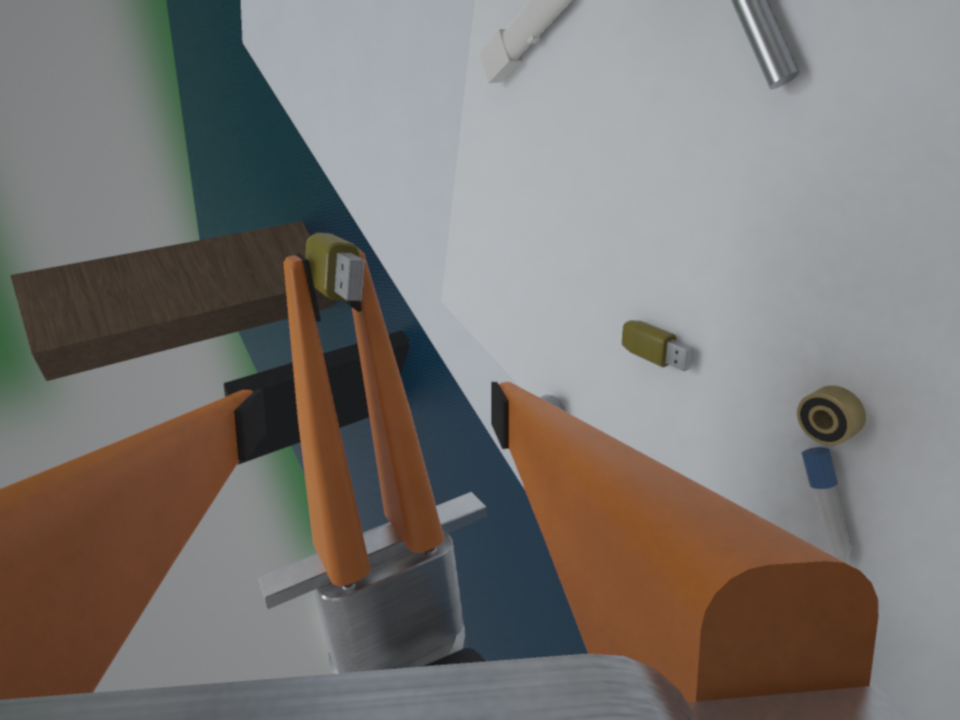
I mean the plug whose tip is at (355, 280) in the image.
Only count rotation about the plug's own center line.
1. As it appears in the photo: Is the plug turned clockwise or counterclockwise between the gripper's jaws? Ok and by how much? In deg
14.5° clockwise

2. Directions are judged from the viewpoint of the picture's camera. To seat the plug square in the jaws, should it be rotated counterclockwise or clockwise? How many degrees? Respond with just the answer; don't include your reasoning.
14.5° counterclockwise
